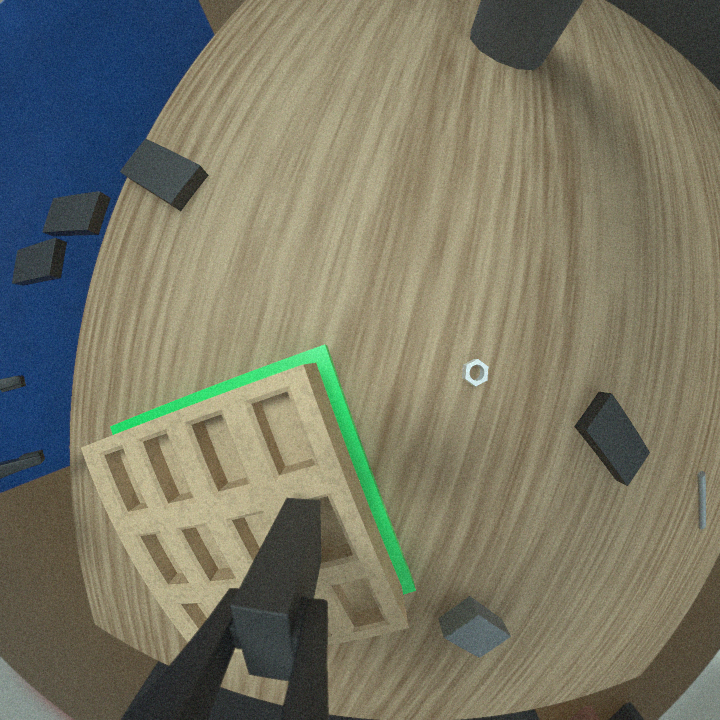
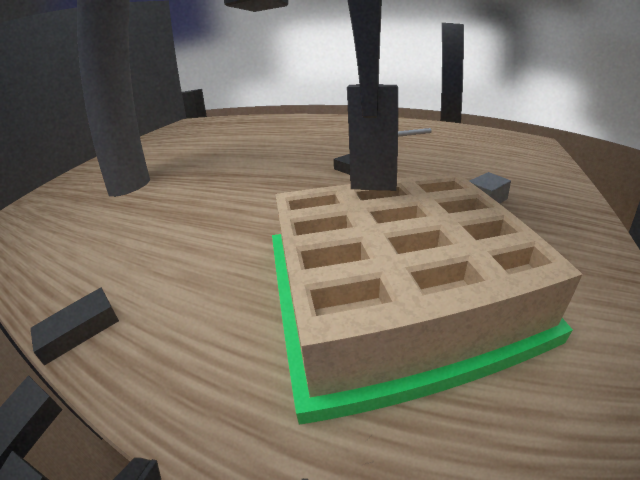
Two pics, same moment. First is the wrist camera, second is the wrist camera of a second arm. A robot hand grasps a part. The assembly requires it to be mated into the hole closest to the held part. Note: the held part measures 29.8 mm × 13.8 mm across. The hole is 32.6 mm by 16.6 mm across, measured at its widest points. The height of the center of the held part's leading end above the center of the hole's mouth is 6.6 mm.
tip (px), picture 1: (304, 529)
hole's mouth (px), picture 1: (322, 534)
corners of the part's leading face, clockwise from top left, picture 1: (286, 497), (320, 499), (321, 559), (290, 556)
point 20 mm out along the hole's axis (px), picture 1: (317, 559)
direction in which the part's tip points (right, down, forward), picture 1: [-0.01, -0.03, 1.00]
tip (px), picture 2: (373, 186)
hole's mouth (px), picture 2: (381, 191)
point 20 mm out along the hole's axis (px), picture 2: (382, 163)
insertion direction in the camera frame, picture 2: [0.07, 0.84, 0.54]
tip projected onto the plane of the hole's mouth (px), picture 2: (373, 195)
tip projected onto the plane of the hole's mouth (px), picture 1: (306, 522)
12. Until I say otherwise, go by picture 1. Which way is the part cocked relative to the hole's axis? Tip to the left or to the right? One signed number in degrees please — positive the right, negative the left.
0
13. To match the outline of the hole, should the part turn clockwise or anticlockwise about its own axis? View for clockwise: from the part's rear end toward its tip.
anticlockwise
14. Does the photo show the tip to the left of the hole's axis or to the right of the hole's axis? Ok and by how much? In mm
left, 8.0 mm
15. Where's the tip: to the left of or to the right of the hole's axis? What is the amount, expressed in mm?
left, 8.0 mm
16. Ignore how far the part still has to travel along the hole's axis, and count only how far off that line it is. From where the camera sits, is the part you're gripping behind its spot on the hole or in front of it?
In front
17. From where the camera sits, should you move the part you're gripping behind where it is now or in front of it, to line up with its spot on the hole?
Behind
